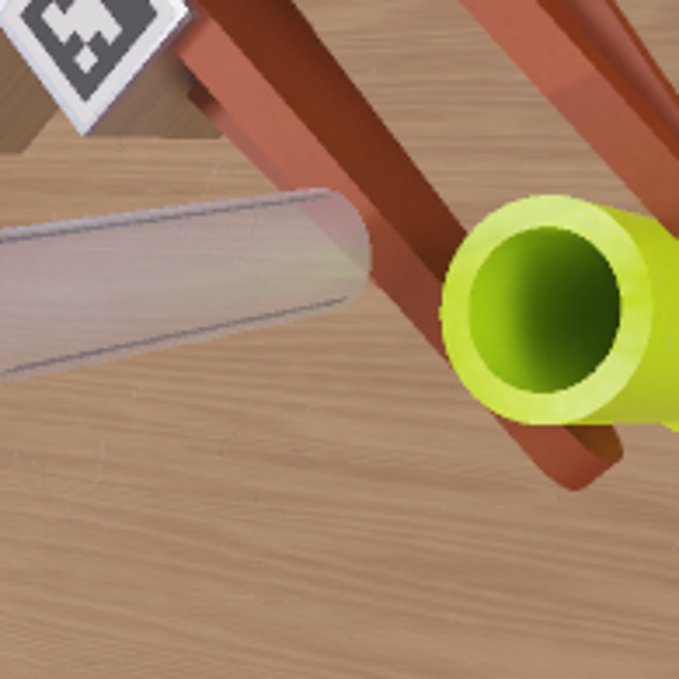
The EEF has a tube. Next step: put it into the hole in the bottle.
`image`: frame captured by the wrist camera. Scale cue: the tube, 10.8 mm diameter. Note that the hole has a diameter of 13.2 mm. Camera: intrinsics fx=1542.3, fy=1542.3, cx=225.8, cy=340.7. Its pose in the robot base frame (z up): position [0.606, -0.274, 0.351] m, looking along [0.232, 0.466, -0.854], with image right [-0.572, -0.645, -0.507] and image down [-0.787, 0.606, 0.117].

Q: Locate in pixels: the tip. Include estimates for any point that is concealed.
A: [322, 250]
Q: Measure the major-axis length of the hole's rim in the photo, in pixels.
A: 167
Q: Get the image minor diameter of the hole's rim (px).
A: 152
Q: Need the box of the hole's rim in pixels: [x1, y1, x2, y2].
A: [468, 226, 620, 392]
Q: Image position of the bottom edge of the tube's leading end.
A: [323, 311]
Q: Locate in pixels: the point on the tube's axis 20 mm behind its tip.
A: [150, 280]
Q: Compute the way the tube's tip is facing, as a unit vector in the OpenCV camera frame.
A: [0.71, -0.16, 0.69]
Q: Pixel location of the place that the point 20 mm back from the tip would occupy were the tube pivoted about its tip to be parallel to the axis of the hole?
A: [175, 229]
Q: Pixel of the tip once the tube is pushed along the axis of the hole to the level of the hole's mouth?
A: [331, 251]
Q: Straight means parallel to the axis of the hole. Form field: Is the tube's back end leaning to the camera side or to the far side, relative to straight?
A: The back end leans 7° to the far side.
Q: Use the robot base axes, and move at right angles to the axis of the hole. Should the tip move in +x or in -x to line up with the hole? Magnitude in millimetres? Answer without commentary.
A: 16.0 mm -x
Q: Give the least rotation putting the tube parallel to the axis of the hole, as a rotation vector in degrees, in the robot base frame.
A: [13, 4, -3]
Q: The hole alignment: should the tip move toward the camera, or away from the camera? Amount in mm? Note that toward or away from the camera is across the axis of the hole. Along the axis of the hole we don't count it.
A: 20.5 mm toward
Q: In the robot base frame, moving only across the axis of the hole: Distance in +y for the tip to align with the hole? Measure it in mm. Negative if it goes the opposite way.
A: -12.7
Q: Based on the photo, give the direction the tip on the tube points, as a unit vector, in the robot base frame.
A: [-0.12, -0.23, -0.97]
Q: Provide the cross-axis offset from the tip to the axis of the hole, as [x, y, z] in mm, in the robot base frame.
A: [-16.0, -12.7, 3.1]
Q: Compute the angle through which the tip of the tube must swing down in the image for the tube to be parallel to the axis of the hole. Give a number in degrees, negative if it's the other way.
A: 12
